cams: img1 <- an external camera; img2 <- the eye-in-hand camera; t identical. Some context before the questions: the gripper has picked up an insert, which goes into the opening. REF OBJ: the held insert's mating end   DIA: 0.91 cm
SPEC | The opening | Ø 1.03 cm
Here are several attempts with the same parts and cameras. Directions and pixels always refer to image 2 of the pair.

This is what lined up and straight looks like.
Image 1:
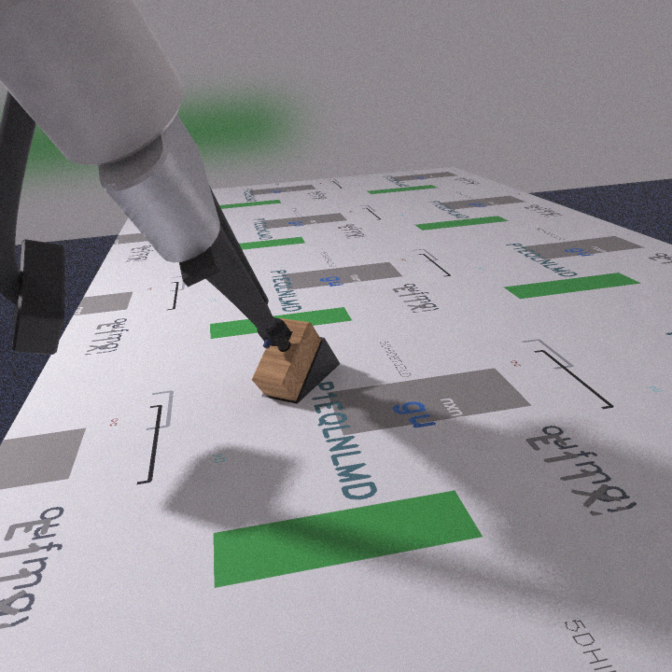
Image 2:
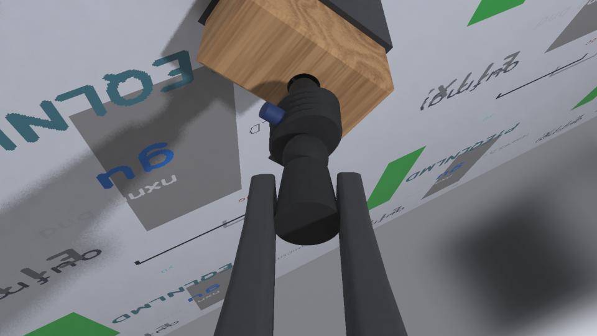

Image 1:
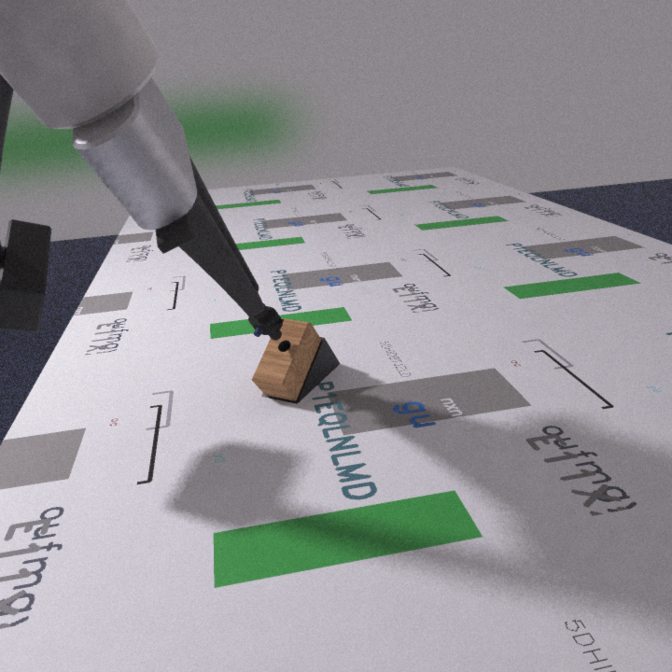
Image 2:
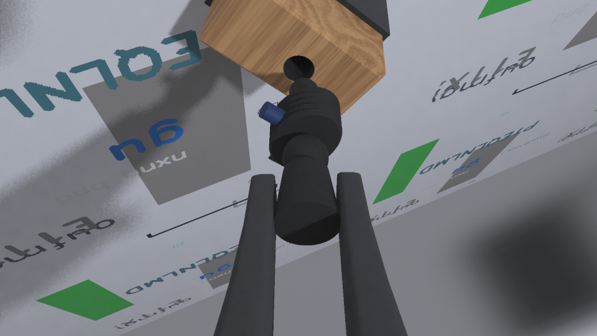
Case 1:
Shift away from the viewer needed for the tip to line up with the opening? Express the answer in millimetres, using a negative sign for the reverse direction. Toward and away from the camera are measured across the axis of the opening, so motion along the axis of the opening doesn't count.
1.1

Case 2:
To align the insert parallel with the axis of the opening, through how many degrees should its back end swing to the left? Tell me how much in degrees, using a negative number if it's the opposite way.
4

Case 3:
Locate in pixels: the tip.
(303, 87)

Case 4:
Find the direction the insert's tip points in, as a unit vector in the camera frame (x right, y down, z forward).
[-0.01, -0.71, 0.70]

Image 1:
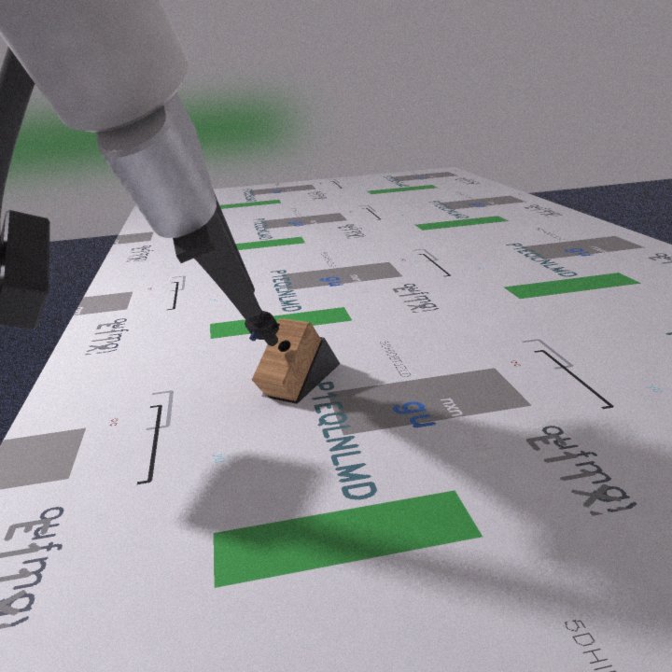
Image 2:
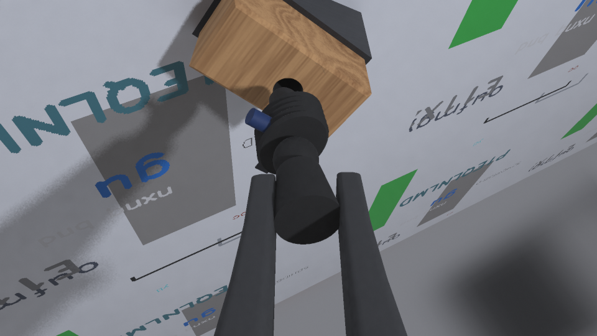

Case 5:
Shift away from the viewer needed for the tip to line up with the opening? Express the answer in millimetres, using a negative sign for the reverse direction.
4.6

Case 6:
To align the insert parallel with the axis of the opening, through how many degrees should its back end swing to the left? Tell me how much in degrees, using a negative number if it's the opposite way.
7

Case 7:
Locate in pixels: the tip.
(282, 97)

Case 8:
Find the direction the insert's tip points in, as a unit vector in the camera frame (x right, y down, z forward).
[-0.13, -0.64, 0.75]
